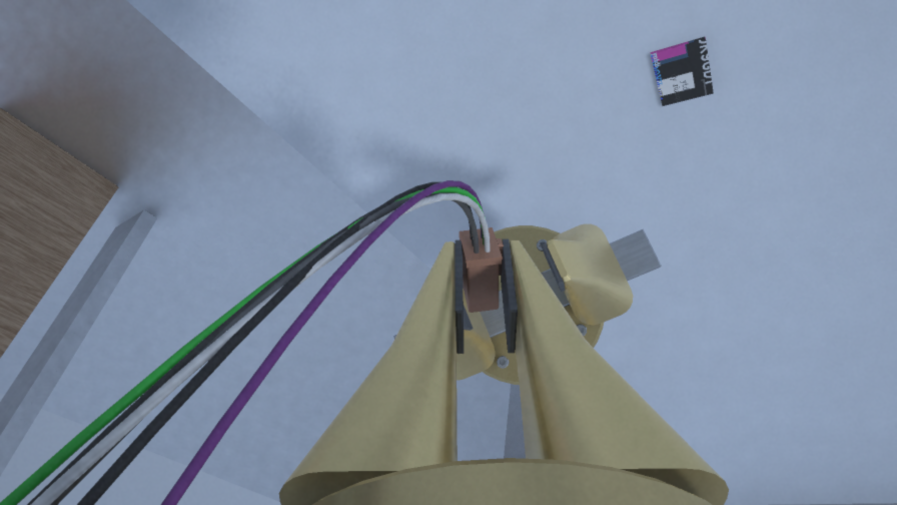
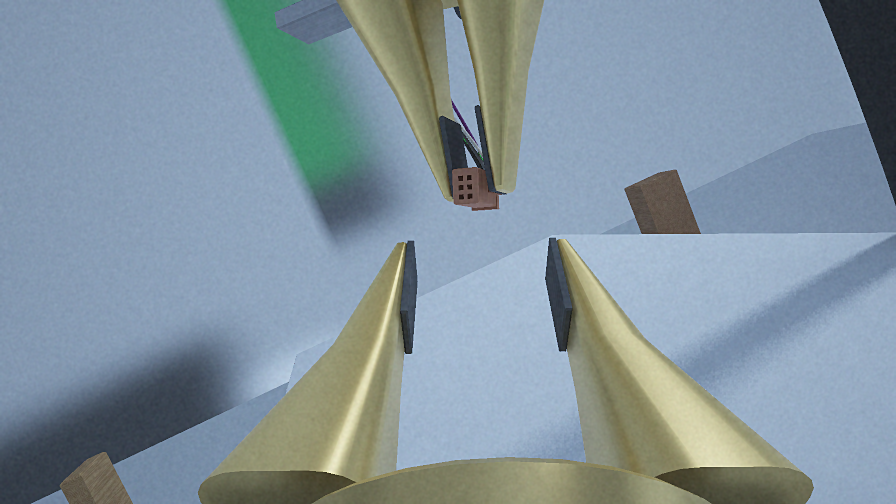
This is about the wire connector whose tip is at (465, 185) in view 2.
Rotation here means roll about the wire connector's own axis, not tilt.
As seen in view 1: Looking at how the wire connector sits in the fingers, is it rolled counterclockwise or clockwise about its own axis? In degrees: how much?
counterclockwise, 8°
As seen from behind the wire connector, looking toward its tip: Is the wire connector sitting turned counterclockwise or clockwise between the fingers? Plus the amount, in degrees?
counterclockwise, 8°
